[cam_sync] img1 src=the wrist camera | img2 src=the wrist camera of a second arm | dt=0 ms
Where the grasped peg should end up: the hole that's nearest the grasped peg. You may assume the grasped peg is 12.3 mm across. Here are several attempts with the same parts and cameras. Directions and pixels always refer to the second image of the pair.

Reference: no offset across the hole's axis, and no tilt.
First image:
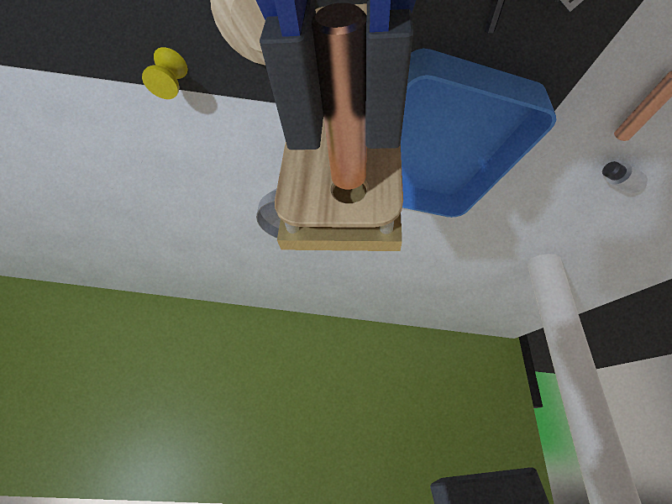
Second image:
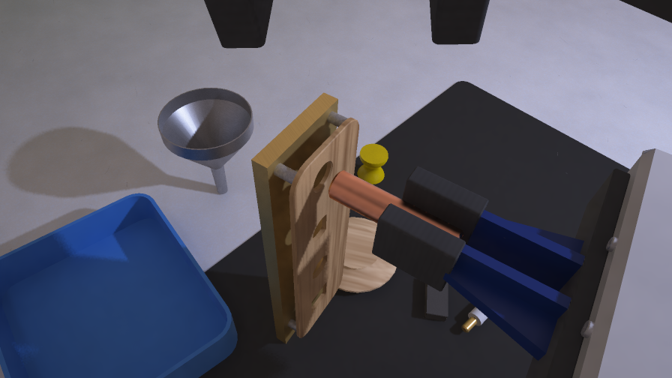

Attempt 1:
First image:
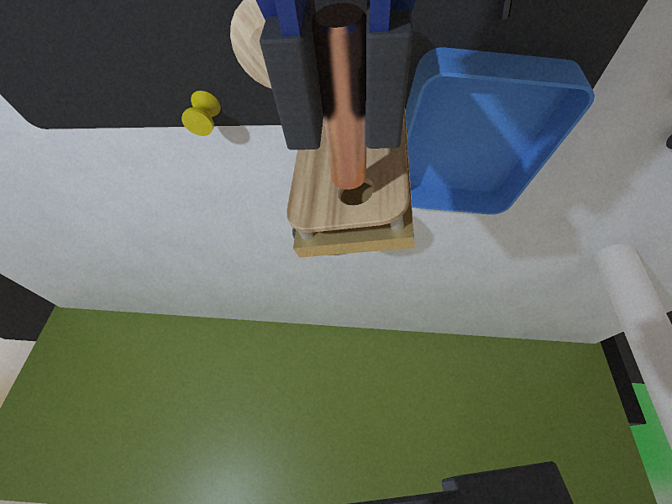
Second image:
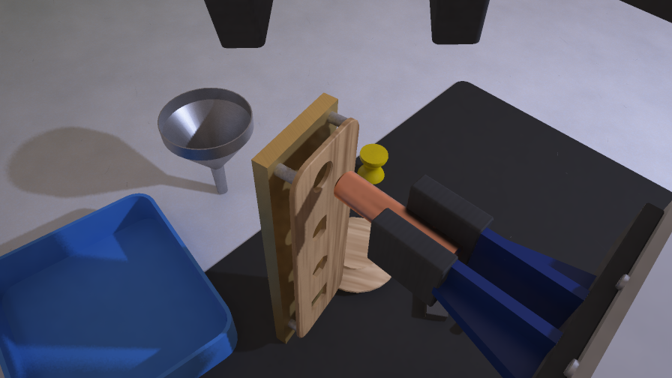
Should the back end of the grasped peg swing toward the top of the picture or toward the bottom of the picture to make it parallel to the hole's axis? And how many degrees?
up, 7°
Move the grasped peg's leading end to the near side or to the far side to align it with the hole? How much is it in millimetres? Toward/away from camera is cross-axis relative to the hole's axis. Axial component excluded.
far side, 0.8 mm
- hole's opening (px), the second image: [323, 177]
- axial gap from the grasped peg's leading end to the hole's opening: 8.8 mm

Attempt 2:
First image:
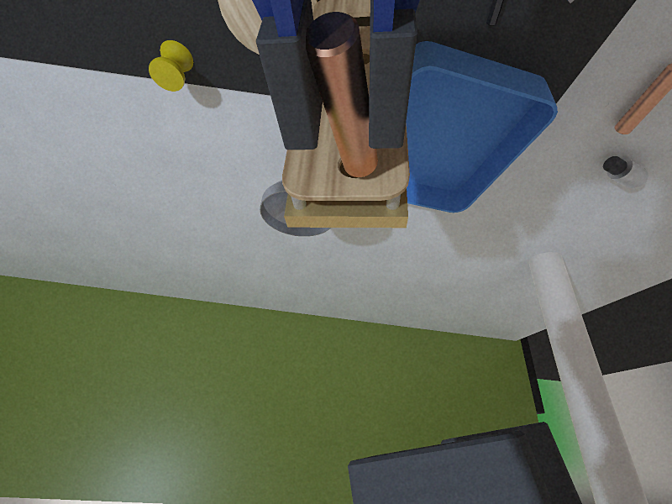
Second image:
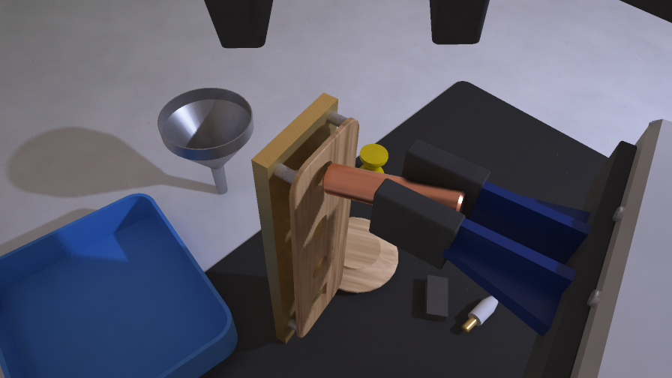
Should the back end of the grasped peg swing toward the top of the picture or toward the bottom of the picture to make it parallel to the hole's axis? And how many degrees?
down, 13°
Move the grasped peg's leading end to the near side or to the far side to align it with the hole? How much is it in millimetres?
far side, 3.8 mm
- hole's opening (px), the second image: [323, 177]
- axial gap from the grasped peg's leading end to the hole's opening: 3.8 mm
